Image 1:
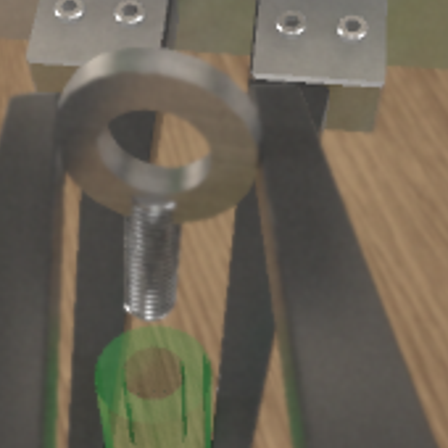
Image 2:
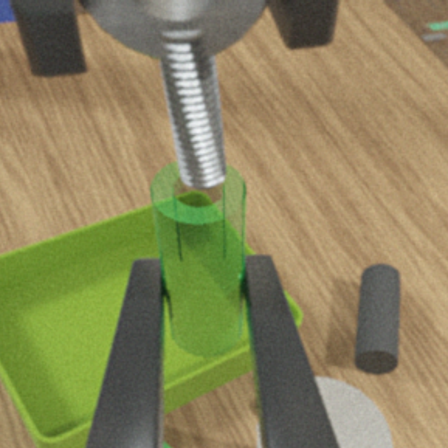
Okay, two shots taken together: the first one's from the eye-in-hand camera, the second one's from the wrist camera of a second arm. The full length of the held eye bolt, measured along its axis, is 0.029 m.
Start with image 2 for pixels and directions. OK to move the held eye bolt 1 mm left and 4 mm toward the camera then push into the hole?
Not yet. That move goes the wrong way. Tilt the held eye bolt's rear end 4° right, pivoting on its leading end. Shift the held eye bolt 1 mm left and 4 mm away from the camera. Then push it straight in.
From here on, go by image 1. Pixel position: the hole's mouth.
(153, 372)
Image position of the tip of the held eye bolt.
(149, 301)
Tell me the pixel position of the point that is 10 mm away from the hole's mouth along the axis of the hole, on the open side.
(148, 311)
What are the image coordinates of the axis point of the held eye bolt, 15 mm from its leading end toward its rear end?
(155, 193)
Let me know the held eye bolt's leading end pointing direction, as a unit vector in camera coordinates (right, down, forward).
[-0.11, 0.60, 0.79]
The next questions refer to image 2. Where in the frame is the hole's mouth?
(198, 189)
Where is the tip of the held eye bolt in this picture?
(204, 174)
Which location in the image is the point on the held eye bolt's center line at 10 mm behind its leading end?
(191, 86)
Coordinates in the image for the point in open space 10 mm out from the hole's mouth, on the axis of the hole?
(193, 112)
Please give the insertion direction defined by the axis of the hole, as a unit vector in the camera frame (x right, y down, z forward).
[-0.04, 0.52, 0.85]
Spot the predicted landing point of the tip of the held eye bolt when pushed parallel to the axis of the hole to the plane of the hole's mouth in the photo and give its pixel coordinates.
(206, 215)
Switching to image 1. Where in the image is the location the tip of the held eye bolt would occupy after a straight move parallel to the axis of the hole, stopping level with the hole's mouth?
(152, 336)
